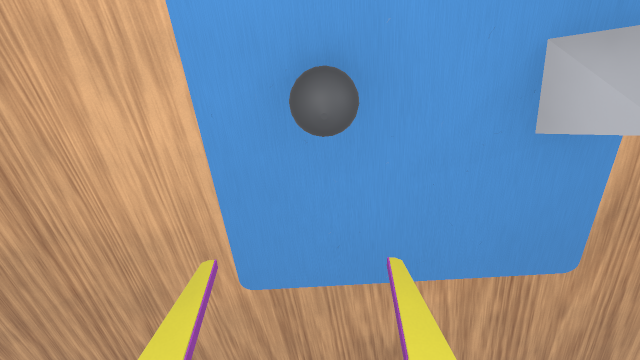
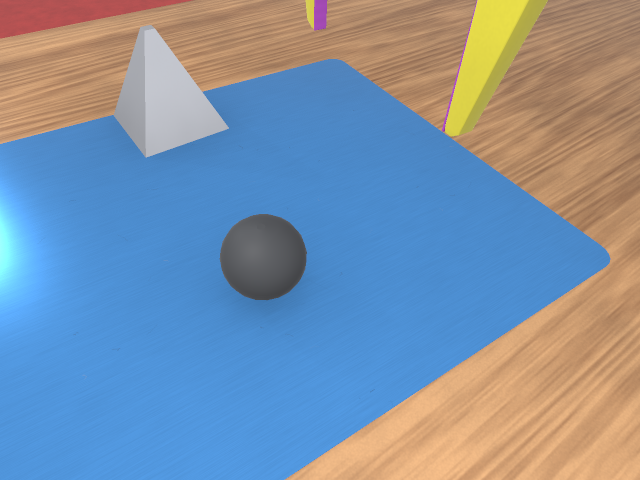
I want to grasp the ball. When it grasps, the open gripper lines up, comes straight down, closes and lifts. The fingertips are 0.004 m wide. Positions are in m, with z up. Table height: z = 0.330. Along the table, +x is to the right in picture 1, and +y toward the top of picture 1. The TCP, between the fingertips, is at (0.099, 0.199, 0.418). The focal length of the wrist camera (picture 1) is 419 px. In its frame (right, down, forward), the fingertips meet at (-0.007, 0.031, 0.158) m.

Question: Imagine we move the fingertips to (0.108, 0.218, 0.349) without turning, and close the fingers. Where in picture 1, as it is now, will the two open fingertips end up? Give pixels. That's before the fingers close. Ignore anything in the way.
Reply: (261, 136) and (392, 134)

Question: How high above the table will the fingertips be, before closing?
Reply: 0.019 m

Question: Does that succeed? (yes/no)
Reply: no

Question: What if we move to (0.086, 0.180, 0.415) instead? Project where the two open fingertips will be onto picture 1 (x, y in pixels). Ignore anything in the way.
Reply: (194, 291) and (351, 289)

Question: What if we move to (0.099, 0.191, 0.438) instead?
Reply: (207, 320) and (392, 318)
